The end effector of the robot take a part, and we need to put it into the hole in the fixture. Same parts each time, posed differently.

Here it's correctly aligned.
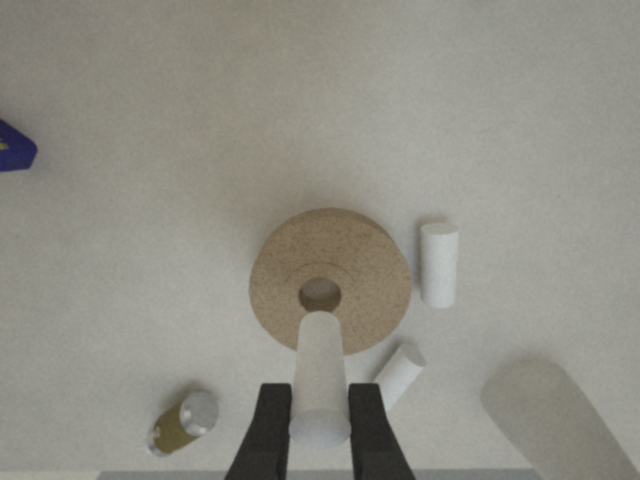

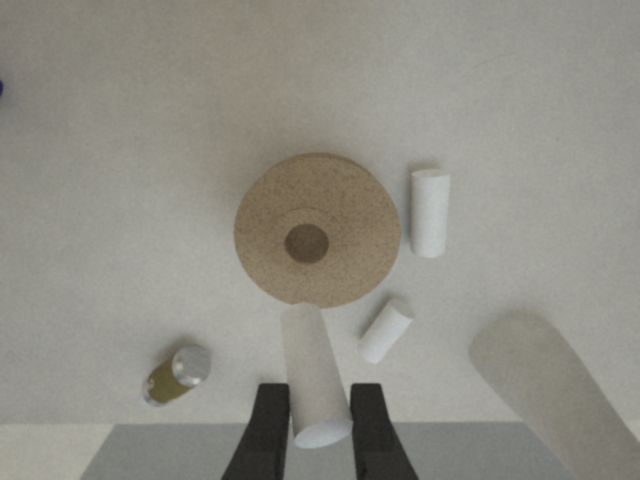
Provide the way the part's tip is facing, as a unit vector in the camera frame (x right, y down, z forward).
[-0.22, -0.54, 0.81]

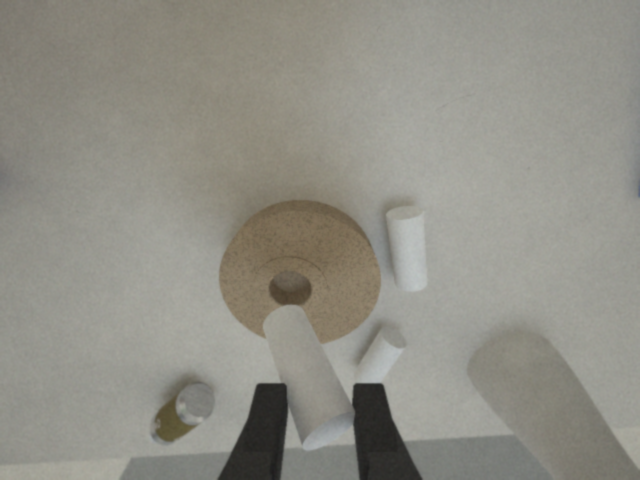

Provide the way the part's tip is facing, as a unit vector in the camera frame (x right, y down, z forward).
[-0.42, -0.52, 0.74]

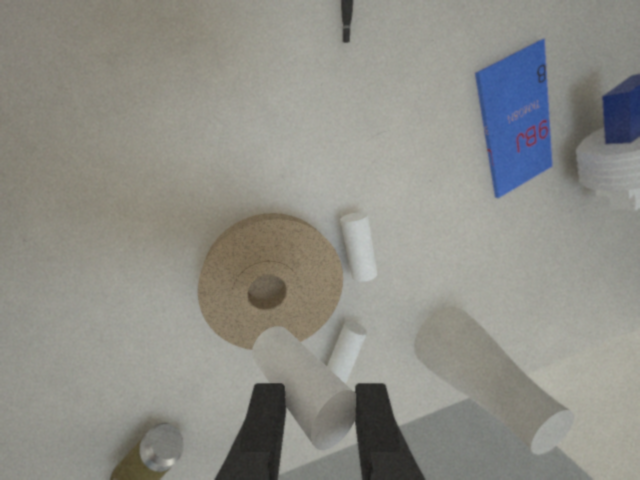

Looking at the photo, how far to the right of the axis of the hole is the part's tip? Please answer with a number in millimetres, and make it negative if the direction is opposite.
-2.4

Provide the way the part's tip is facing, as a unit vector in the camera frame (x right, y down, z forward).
[-0.58, -0.17, 0.80]

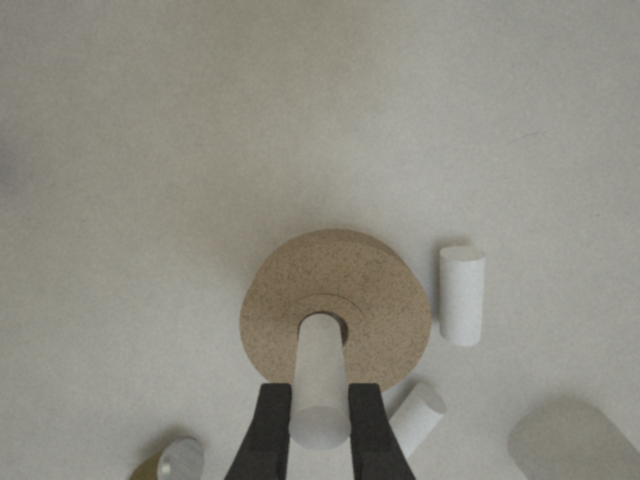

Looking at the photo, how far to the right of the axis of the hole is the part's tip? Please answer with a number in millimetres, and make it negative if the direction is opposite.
-1.3

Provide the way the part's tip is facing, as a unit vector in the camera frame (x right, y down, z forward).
[0.00, -0.31, 0.95]

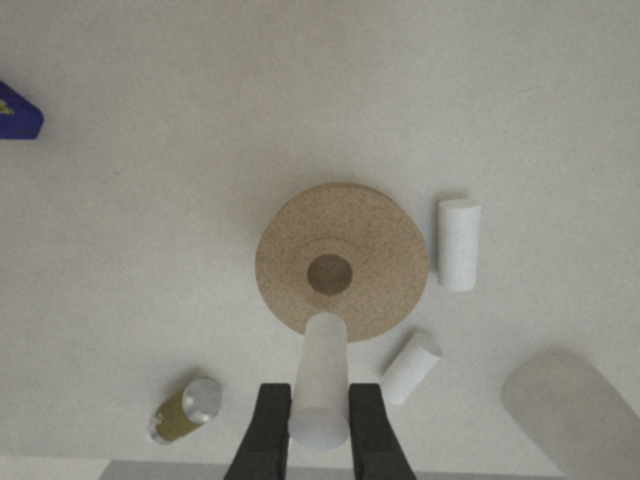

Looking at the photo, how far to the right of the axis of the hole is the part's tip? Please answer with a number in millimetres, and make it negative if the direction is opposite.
-1.1

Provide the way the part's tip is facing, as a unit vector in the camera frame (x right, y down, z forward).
[0.07, -0.34, 0.94]

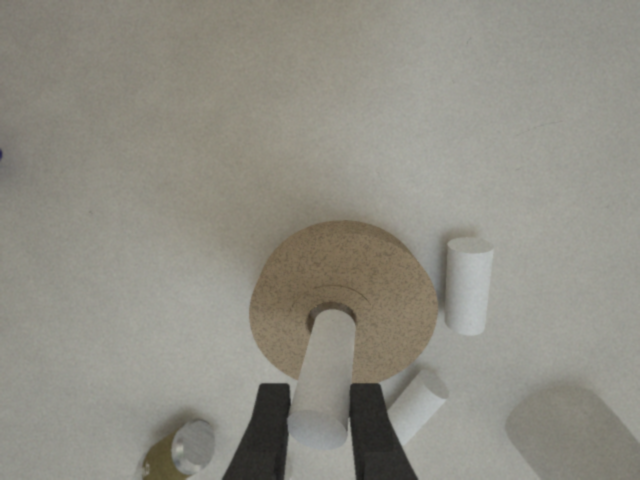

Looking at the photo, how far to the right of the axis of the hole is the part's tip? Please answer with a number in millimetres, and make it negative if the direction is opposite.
1.2

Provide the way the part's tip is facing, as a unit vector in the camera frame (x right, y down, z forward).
[0.18, -0.40, 0.90]

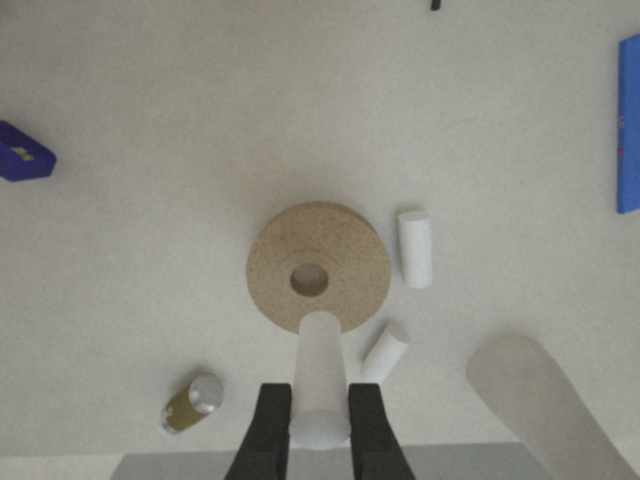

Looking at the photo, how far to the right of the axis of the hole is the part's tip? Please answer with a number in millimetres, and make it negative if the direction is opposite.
5.4

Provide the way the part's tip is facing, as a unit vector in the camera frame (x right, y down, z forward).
[0.00, -0.37, 0.93]
